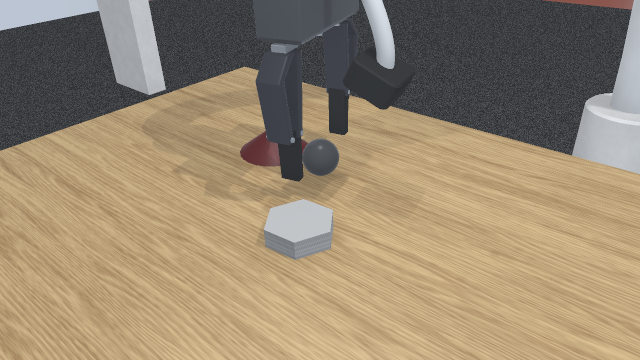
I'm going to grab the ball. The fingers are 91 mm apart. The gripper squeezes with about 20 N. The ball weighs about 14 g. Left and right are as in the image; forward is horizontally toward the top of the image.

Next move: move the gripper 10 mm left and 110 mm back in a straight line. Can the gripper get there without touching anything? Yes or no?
No
